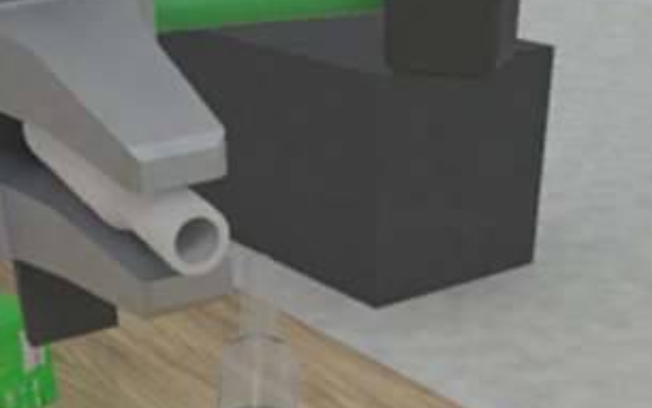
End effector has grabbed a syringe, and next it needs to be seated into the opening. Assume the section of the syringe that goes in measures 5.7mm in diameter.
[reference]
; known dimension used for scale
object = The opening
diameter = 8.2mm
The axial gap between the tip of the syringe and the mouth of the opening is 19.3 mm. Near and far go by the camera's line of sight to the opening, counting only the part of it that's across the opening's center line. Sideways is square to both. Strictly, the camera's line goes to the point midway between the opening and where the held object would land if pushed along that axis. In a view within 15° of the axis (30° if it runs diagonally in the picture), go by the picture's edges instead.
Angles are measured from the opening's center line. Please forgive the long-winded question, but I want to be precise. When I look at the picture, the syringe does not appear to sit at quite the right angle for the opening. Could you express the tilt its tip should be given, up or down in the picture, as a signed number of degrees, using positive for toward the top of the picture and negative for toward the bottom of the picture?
-28°
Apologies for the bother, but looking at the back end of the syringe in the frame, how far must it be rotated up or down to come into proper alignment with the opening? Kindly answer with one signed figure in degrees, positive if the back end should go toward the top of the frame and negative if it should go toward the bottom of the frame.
+28°
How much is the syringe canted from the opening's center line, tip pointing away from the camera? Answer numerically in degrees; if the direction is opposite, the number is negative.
9
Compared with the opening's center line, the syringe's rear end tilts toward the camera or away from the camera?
toward
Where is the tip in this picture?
(259, 266)
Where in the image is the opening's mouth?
(197, 241)
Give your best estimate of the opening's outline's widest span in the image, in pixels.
50 px
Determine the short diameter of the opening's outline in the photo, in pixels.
43 px
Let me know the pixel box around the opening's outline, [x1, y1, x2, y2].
[174, 217, 219, 264]
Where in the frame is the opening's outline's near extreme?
(180, 227)
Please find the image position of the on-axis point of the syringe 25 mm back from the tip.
(257, 375)
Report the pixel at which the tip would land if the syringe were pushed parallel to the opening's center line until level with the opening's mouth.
(208, 223)
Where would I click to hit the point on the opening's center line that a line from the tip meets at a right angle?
(247, 284)
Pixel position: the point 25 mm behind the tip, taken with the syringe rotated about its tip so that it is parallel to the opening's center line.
(338, 331)
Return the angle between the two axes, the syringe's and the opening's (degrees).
30°
